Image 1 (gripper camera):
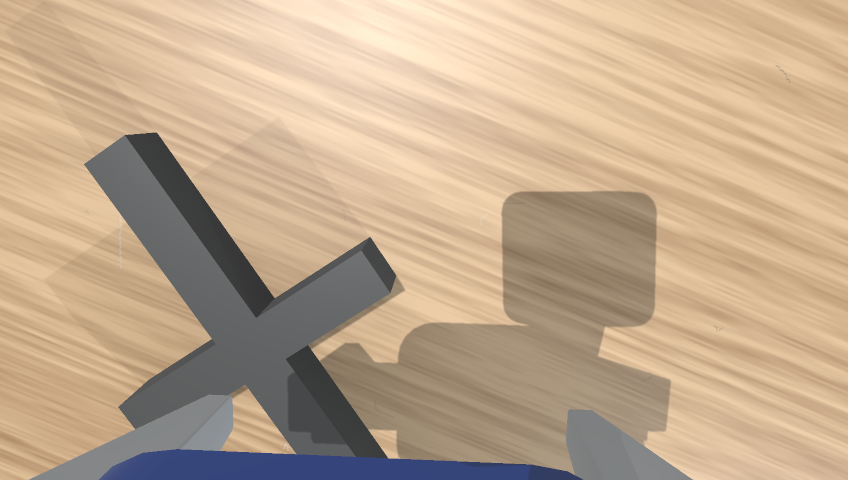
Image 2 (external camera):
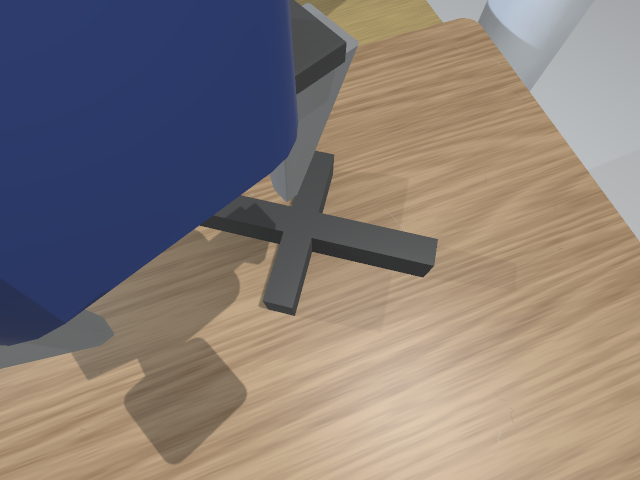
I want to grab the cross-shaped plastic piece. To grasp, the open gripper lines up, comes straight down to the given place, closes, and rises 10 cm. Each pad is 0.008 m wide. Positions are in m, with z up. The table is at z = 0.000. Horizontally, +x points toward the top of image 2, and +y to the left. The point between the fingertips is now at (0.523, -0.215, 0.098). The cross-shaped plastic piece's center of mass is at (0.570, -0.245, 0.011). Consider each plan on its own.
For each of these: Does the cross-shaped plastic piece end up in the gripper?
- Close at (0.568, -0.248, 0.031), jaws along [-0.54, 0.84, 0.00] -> No.
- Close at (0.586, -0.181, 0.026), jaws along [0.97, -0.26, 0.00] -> No.
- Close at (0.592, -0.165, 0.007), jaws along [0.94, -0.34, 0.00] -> No.
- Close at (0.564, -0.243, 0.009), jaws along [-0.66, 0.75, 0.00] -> Yes.
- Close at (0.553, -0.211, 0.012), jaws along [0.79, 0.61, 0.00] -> No.
